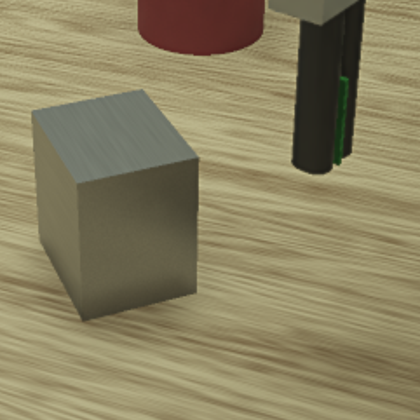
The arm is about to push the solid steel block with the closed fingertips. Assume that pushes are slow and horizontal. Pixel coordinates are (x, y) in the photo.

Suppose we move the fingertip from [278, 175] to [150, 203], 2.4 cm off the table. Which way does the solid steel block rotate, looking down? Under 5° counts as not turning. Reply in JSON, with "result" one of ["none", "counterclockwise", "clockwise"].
{"result": "none"}
